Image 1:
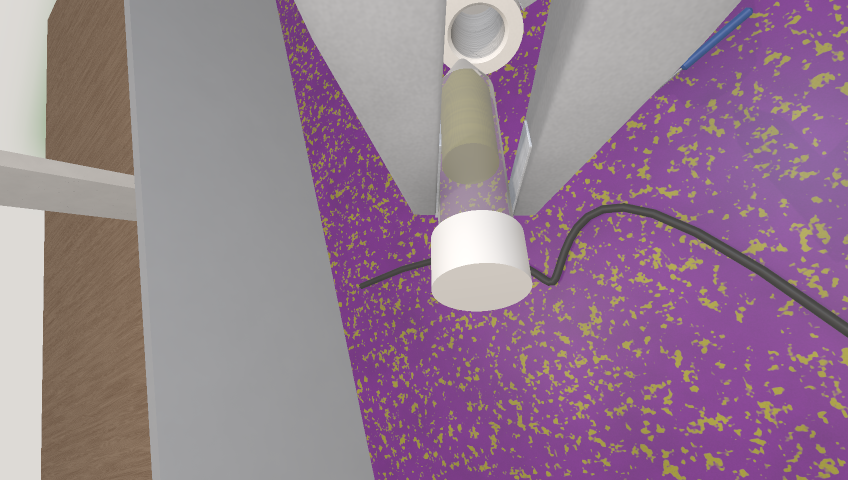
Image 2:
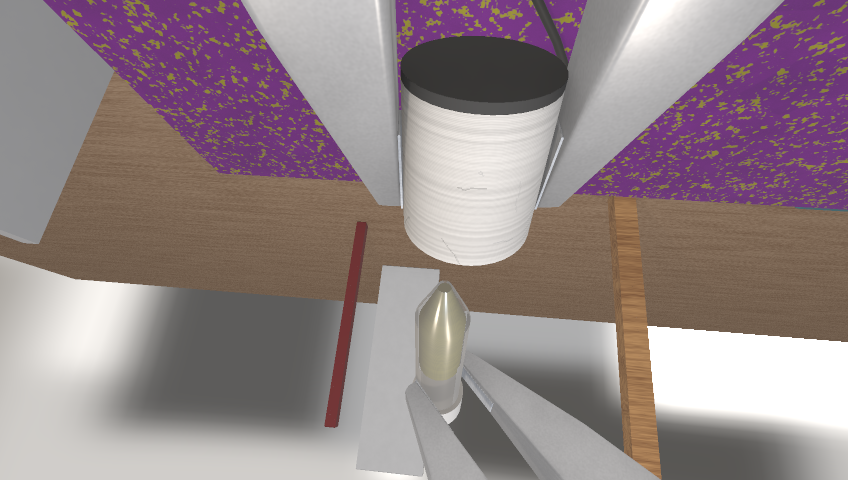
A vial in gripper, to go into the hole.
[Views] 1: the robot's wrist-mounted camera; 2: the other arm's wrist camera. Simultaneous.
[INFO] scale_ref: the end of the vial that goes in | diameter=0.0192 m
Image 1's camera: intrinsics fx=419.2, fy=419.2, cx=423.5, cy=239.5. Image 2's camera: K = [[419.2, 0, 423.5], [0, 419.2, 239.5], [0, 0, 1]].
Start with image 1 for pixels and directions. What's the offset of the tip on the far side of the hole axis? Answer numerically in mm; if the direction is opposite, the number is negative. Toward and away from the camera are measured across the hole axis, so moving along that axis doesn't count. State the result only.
-2.0
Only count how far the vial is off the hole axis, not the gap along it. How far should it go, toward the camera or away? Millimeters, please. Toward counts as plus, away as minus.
-2.0 mm
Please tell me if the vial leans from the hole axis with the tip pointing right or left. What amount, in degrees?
2° left
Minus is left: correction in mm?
6.4 mm
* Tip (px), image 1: [462, 64]
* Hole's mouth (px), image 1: [477, 34]
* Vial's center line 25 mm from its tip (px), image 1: [465, 109]
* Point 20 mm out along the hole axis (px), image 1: [479, 62]
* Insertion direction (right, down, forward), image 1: [0.04, -0.79, 0.61]
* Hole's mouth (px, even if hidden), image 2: [465, 220]
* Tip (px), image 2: [444, 286]
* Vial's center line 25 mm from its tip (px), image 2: [441, 328]
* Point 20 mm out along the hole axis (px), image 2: [460, 267]
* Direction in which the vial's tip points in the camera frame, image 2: [0.01, -0.68, -0.73]
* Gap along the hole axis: 23.7 mm
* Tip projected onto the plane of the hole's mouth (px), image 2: [449, 230]
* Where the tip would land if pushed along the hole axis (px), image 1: [461, 31]
